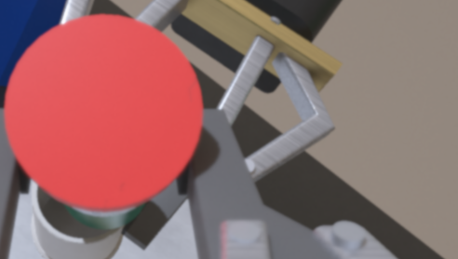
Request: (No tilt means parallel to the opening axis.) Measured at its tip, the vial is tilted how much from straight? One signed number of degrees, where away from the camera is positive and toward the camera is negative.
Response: +10°

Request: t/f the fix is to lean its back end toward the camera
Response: false

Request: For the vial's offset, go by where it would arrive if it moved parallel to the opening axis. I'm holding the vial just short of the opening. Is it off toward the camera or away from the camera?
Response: It's off away from the camera.

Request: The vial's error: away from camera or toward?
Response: Away from the camera.

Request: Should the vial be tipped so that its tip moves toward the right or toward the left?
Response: Its tip should move toward the left.

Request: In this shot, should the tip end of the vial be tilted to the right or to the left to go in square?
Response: It should be tilted to the left.

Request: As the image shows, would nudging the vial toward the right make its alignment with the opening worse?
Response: Yes

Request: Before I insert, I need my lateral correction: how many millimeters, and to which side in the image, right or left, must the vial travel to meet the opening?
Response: 6.2 mm, left
